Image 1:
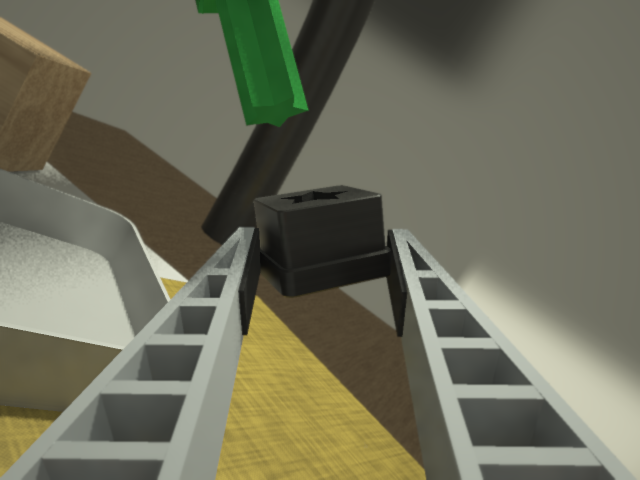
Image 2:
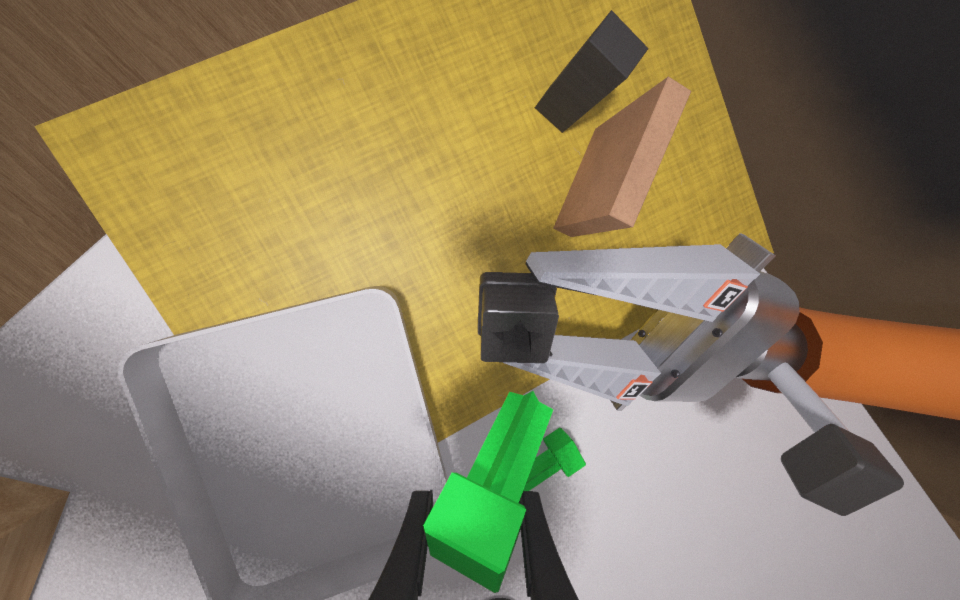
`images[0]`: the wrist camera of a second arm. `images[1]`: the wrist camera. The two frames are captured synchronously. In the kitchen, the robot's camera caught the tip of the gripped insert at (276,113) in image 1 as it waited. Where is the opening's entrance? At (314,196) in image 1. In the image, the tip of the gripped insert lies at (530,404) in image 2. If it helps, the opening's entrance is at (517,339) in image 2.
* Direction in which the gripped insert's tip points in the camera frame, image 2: [0.43, -0.60, 0.68]
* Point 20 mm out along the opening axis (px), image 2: (521,378)
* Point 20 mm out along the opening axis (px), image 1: (307,128)
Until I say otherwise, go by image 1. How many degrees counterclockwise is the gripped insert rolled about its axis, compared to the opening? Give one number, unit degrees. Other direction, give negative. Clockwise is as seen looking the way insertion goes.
1
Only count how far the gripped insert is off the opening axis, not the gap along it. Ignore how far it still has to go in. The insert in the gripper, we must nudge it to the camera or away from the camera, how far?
Away from the camera, 7.0 mm.
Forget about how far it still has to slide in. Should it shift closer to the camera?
No
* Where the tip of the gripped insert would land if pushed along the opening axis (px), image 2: (524,355)
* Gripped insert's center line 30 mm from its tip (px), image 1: (251,17)
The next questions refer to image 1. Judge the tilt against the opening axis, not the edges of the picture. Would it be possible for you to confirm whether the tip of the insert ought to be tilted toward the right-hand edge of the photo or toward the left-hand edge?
It ought to be tilted toward the left-hand edge.
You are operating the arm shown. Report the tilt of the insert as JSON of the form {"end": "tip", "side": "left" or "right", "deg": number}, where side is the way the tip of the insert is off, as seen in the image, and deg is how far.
{"end": "tip", "side": "right", "deg": 8}
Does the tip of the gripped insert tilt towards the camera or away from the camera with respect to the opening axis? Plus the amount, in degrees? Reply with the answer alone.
Towards, 24°
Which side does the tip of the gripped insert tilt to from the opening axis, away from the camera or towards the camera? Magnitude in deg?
Towards, 24°
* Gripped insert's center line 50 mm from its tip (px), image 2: (473,536)
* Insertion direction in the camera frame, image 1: [0.10, 0.97, 0.24]
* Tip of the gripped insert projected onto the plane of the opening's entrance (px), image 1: (286,203)
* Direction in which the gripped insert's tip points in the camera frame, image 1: [0.25, 0.95, -0.17]
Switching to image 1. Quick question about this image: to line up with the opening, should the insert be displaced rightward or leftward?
It should be displaced rightward.
